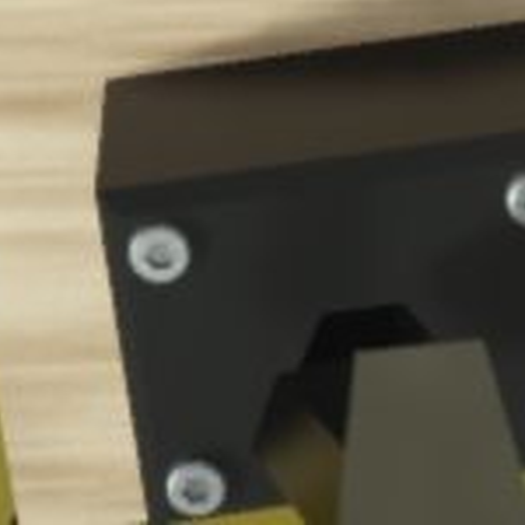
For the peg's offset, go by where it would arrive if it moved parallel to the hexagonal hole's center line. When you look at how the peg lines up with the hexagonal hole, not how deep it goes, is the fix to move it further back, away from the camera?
Yes
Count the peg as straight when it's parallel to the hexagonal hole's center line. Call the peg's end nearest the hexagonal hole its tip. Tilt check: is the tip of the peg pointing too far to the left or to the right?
left
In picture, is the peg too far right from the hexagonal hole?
No
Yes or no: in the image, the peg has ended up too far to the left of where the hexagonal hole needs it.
Yes
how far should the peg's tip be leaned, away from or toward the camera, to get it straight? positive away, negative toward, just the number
-17°
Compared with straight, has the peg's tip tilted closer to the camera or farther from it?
Farther from the camera.
